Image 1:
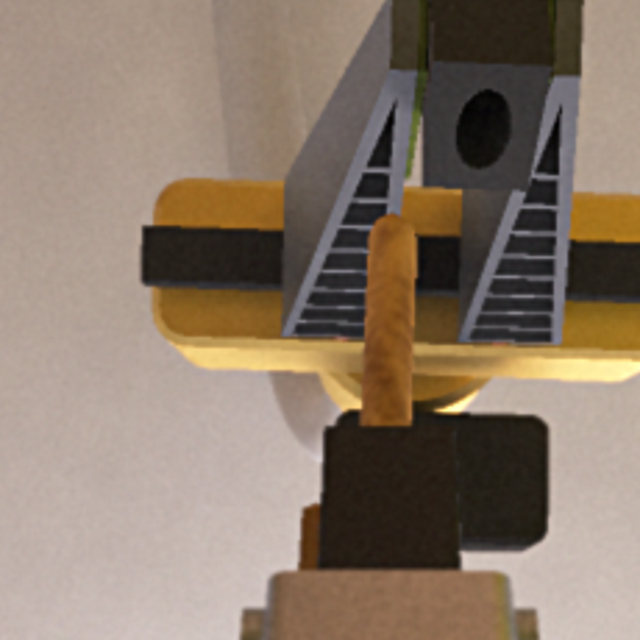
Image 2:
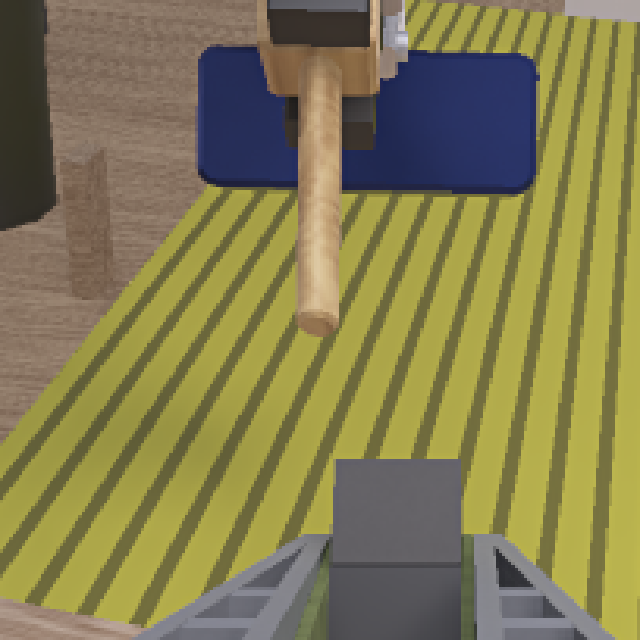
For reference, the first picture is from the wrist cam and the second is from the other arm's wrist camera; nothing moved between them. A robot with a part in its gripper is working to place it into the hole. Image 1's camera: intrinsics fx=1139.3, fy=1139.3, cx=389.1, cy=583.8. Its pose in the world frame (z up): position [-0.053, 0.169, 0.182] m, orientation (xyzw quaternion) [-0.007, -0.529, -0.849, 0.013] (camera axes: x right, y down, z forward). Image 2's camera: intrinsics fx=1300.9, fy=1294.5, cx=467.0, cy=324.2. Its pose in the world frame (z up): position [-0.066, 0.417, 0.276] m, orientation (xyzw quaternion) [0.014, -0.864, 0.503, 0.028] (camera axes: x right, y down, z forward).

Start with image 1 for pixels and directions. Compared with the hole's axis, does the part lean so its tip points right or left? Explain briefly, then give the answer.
Tip at [392, 239]
10 mm back along its center line: [389, 325]
If it were straight, that would be at [391, 317]
The difference has a component of 3.0 px left
At about 10.12 px/mm, that's 3.0 / 10.12 = 0.3 mm
Its rear end leans asin(0.3 / 10) = 2° that way, so its tip points right
Answer: Right
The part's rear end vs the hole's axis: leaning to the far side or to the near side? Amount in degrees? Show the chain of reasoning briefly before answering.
If it were straight, the part would be seen about 47° from end-on
It's seen about 54° from end-on
Its rear end leans 54 - 47 = 7° to the far side, so its tip points to the near side
Answer: Far side, 7 deg
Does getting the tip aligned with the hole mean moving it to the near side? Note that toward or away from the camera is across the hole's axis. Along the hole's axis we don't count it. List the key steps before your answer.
Image 1: tip at [392, 239], hole at [483, 130]
Image 2: tip at [317, 327], hole at [402, 482]
Let g be the gap along the axis, d the offset away from image 1's camera, and s the offset to the right in image 1
s ≈ -9.8 mm
In image 1 it looks 9.7 mm out along the axis: 0.68 g + 0.73 d + 0.04 s = 9.7
In image 2 it looks 17.5 mm out along the axis: 0.96 g + 0.26 d - 0.01 s = 17.5
Solving: g = 19.2 mm, d = -4.1 mm
Answer: No
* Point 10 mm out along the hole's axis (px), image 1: [485, 197]
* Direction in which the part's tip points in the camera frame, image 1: [0.03, -0.95, 0.32]
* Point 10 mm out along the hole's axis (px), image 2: [403, 393]
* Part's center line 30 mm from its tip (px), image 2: [320, 87]
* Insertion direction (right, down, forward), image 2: [0.00, 0.92, -0.38]
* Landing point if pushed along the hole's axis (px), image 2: [309, 489]
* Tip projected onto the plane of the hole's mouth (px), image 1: [393, 105]
